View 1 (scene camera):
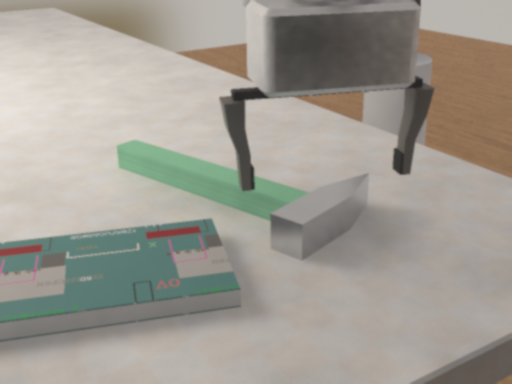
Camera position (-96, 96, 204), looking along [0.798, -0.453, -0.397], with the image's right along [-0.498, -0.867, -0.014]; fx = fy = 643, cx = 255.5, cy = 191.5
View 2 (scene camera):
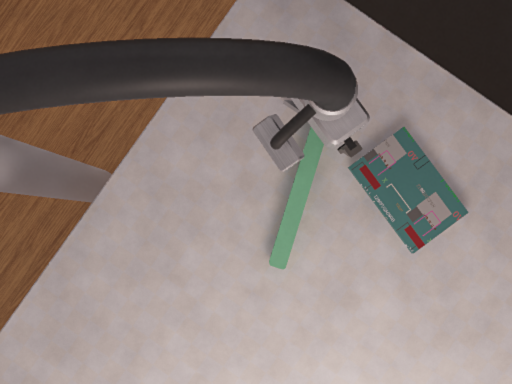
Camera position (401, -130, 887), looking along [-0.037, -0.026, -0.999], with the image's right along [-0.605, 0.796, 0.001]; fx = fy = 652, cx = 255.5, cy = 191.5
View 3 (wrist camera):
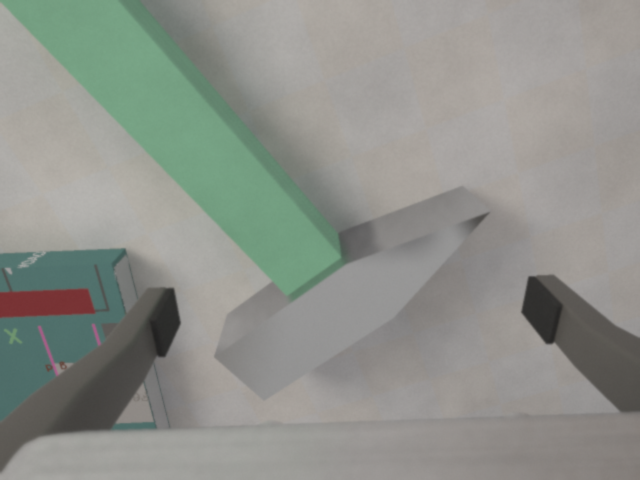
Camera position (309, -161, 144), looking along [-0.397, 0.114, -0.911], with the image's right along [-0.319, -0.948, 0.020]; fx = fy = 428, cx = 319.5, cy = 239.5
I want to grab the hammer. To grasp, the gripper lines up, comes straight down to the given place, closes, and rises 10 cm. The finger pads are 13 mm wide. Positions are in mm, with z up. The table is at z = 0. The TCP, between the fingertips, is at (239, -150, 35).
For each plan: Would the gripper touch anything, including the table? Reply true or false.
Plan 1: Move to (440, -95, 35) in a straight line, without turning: false
